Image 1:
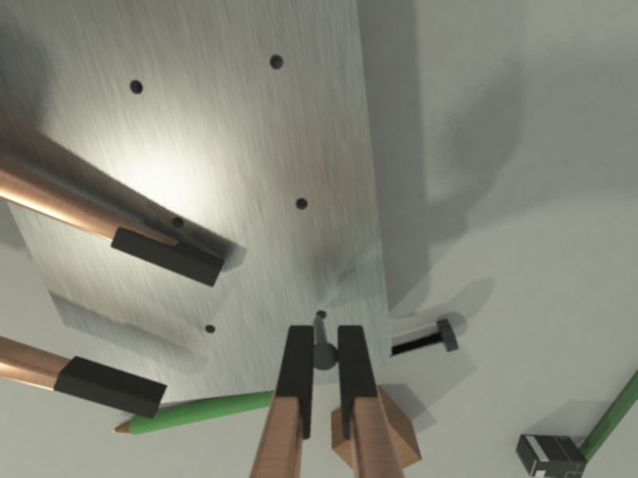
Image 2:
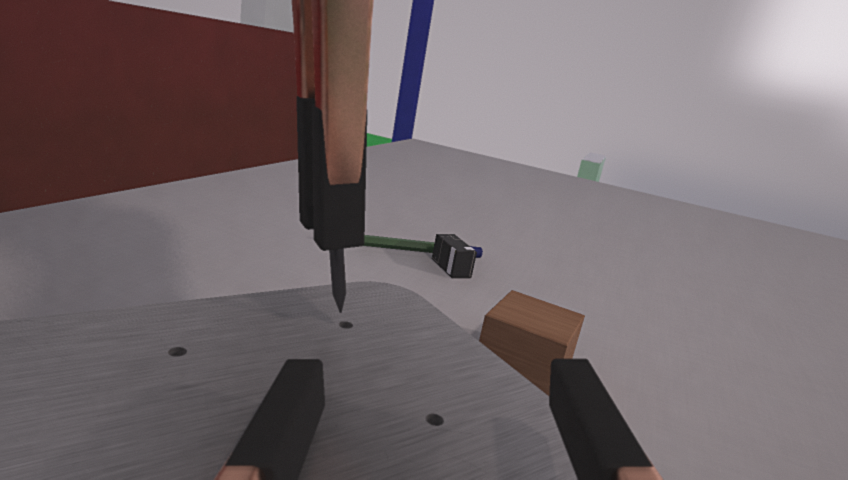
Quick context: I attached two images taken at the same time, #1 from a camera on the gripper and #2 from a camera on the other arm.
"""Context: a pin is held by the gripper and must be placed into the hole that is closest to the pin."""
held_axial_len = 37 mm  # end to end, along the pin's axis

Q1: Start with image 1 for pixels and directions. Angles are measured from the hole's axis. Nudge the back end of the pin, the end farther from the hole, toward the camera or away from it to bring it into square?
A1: Away from it
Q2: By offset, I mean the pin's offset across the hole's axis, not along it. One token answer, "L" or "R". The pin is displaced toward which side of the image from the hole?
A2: L
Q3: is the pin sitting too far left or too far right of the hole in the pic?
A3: too far left
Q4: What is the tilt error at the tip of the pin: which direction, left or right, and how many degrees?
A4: Left, 4°
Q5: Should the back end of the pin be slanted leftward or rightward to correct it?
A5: It should be slanted leftward.
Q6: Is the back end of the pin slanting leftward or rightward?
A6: It slants rightward.
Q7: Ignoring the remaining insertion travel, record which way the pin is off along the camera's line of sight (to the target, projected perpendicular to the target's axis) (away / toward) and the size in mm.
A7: Toward, 3.0 mm
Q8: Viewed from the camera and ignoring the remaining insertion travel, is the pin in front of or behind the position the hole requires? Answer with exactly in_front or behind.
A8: in_front
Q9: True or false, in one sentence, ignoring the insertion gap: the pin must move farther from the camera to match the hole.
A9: True, it must move farther from the camera.
